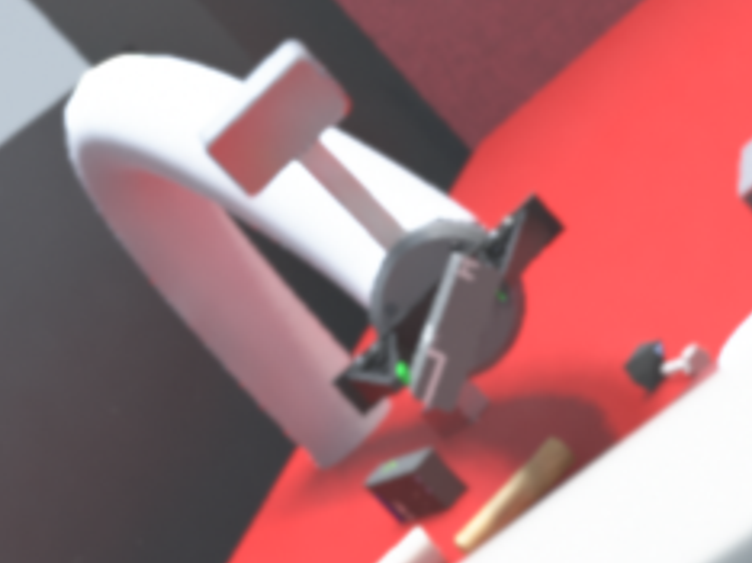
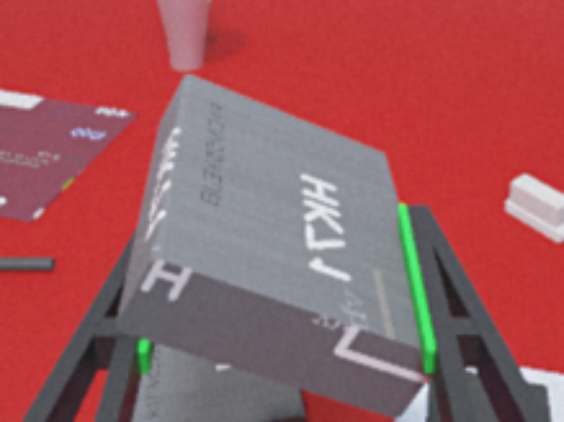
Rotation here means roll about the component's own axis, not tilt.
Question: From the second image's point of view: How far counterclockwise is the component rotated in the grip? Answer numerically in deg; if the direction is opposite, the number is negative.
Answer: -27
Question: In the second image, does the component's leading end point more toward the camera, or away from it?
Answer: Away
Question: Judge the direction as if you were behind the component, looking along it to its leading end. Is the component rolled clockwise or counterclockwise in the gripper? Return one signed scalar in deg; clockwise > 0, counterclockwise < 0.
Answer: +27
